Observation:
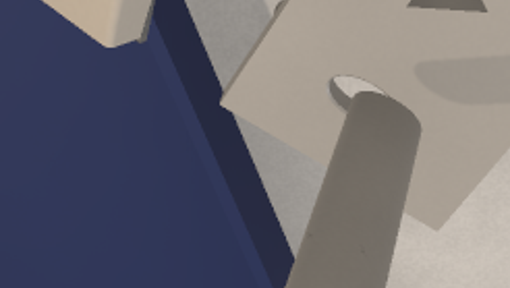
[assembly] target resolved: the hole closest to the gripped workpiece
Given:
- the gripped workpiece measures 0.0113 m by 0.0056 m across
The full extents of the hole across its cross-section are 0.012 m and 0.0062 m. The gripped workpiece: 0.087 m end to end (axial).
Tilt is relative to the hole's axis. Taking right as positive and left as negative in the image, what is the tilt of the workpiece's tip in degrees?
4.5°

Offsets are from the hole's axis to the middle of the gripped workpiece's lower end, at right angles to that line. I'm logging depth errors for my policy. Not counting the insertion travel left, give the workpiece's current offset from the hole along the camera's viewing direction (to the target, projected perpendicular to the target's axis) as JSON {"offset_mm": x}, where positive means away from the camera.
{"offset_mm": -4.2}

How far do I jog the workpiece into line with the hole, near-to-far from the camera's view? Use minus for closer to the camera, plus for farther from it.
+4.2 mm

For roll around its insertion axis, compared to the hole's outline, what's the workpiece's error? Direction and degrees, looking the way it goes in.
Counterclockwise 4.1°

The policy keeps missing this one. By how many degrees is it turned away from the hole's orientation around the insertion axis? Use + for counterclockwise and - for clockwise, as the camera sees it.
4.1°

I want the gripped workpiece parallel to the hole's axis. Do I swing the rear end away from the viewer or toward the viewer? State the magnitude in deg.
5.0° away
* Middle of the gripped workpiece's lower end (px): [387, 115]
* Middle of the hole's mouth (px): [363, 101]
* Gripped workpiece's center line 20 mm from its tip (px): [369, 176]
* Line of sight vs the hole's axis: 29.0°
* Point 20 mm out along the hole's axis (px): [354, 170]
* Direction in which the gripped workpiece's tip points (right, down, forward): [0.17, -0.51, 0.84]
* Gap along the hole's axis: 10.8 mm
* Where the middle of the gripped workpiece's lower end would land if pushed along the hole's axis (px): [390, 80]
